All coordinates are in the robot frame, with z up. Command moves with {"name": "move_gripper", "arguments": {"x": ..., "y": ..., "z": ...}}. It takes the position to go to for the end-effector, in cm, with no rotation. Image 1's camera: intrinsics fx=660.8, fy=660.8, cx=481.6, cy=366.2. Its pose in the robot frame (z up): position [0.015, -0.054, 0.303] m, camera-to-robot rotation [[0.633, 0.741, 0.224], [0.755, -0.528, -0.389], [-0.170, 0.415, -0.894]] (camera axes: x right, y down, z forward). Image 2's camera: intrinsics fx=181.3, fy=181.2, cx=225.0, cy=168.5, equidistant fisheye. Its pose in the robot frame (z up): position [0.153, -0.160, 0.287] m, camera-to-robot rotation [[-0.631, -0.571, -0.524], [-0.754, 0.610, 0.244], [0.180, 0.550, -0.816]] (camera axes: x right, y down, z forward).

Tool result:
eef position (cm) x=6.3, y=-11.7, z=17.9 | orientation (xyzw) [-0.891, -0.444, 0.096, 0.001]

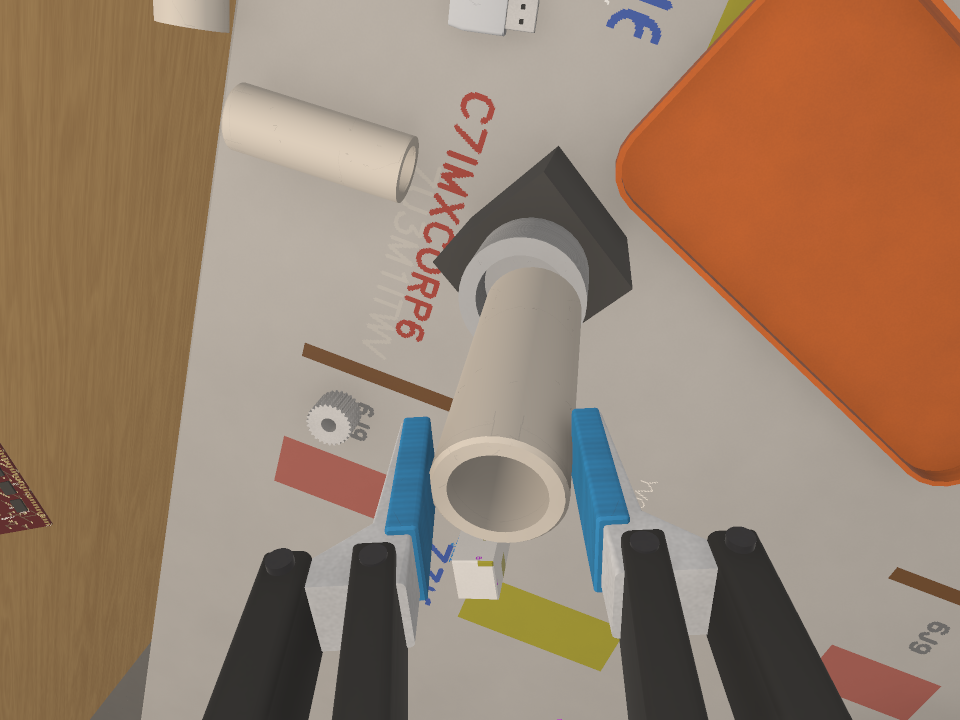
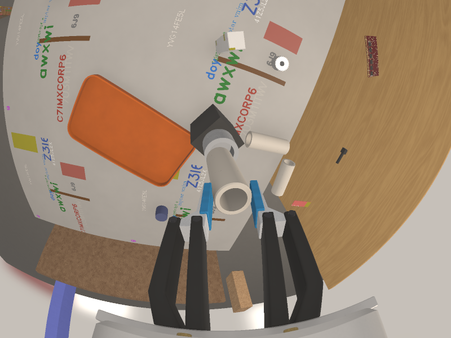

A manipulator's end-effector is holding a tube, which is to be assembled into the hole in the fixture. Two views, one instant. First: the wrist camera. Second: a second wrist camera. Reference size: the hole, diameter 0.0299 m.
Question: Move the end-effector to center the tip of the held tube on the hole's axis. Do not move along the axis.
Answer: {"name": "move_gripper", "arguments": {"x": 6.1, "y": -12.1, "z": 17.9}}

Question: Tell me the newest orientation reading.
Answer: [-0.891, -0.444, 0.096, 0.001]

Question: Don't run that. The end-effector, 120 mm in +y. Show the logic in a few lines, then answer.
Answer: Now at x=6.3, y=-11.7, z=17.9
Move by x=0.0, y=12.0, z=0.0
x: 6.3 + 0.0 = 6.3
y: -11.7 + 12.0 = 0.3
z: 17.9 + 0.0 = 17.9
So: {"name": "move_gripper", "arguments": {"x": 6.3, "y": 0.3, "z": 17.9}}
